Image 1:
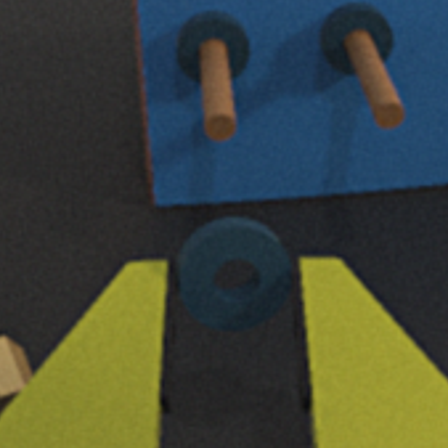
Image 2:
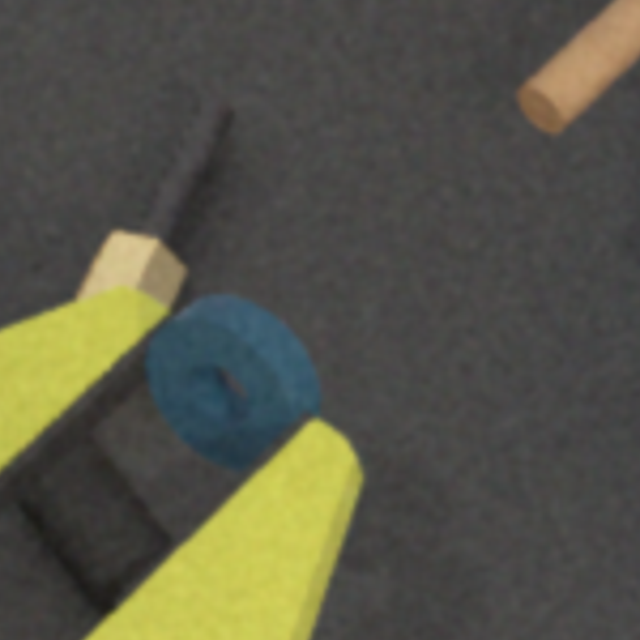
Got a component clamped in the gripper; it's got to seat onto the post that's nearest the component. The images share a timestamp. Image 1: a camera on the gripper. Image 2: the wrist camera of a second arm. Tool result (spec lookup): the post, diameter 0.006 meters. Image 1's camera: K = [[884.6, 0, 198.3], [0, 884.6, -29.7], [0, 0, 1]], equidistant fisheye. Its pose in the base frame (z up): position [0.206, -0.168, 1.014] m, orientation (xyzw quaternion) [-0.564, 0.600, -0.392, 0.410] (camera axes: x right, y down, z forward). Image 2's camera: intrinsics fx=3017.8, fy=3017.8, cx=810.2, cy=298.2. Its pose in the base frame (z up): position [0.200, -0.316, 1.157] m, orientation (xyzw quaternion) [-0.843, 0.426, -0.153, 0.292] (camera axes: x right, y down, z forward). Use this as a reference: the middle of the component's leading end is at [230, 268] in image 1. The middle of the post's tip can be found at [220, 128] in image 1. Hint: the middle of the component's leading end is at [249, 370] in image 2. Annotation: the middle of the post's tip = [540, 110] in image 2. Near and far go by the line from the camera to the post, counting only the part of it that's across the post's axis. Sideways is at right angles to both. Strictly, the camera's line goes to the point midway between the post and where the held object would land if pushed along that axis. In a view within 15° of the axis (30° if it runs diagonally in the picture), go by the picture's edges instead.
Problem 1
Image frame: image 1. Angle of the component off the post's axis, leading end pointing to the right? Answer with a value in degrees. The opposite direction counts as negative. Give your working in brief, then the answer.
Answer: Leading end at [230, 268]
10 mm back along its center line: [243, 294]
If it were straight, that would be at [234, 312]
The difference has a component of 10.4 px to the right
At about 7.1 px/mm, that's 10.4 / 7.1 = 1.5 mm
Its back end leans asin(1.5 / 10) = 9° that way, so its leading end points to the left
Answer: -9
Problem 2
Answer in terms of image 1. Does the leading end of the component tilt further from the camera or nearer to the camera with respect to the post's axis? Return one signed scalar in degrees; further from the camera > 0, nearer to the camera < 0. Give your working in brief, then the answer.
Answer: Leading end at [230, 268]
10 mm back along its center line: [243, 294]
If it were straight, that would be at [234, 312]
The difference has a component of 14.9 px nearer to the camera
At about 5.1 px/mm, that's 14.9 / 5.1 = 2.9 mm
Its back end leans asin(2.9 / 10) = 17° that way, so its leading end points further from the camera
Answer: +17
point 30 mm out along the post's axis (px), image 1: [229, 221]
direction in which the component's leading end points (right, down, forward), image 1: [-0.15, -0.05, 0.99]
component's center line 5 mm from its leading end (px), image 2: [218, 396]
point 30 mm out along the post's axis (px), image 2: [346, 292]
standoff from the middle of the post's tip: 43.1 mm
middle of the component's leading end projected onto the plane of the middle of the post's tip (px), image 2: [536, 101]
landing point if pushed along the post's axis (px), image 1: [217, 124]
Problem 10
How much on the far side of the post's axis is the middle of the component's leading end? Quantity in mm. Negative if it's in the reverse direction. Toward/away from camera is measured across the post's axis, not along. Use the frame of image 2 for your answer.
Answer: -0.5
